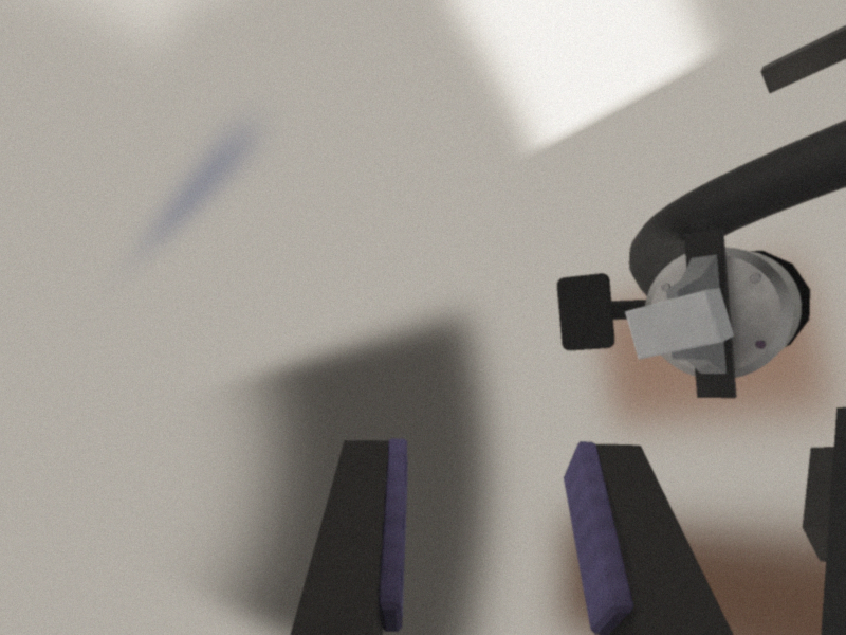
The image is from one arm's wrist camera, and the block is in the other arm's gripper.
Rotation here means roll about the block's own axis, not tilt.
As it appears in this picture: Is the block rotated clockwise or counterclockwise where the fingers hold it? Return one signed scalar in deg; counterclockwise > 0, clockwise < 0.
11
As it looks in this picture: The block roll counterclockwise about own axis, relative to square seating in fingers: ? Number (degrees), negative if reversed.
11
